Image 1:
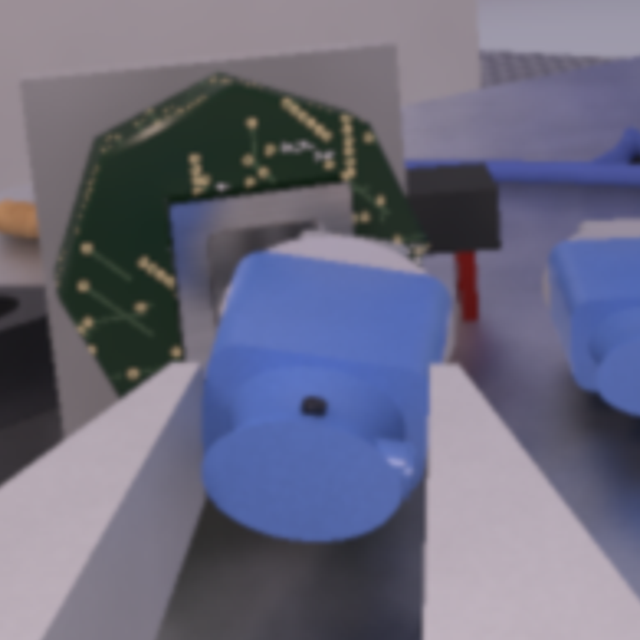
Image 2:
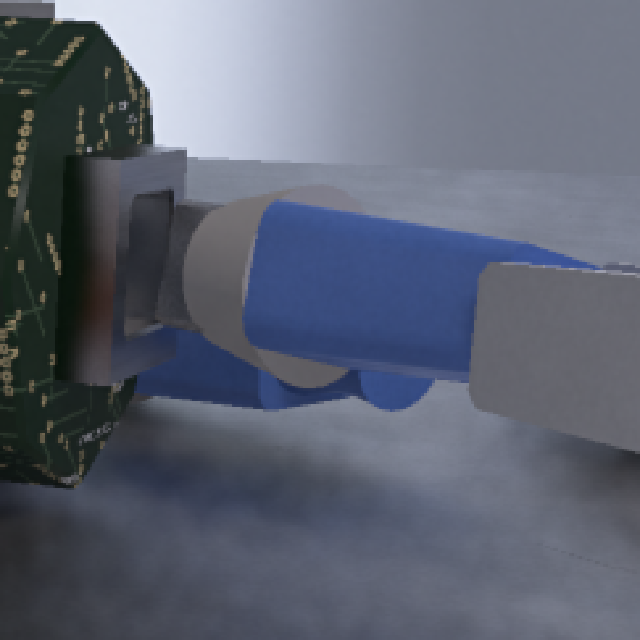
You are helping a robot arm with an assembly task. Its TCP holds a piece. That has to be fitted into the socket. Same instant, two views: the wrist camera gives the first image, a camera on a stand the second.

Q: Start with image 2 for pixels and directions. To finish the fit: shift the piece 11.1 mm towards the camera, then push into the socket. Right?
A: No. Swing the piece's rear end 3° up in the image and 18° away from the camera, pivoting on its tip. Roll it 12° counterclockwise, as seen from its rear end. Then make that move, and guide it straight in.
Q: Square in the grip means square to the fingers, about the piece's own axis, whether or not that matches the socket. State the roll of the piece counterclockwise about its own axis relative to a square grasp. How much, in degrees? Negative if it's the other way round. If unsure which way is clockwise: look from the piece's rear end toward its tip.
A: -8
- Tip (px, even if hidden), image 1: [347, 286]
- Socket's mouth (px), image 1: [269, 281]
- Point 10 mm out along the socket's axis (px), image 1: [283, 300]
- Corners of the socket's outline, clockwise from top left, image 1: [208, 235], [319, 220], [328, 325], [219, 343]
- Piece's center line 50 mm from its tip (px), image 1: [314, 425]
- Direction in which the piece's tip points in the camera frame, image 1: [-0.01, -0.20, 0.98]
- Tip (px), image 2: [198, 269]
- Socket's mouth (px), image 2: [149, 262]
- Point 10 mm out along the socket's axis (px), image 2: [229, 269]
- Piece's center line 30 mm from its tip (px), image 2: [407, 299]
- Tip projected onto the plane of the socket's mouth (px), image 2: [176, 267]
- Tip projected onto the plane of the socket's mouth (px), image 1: [342, 281]
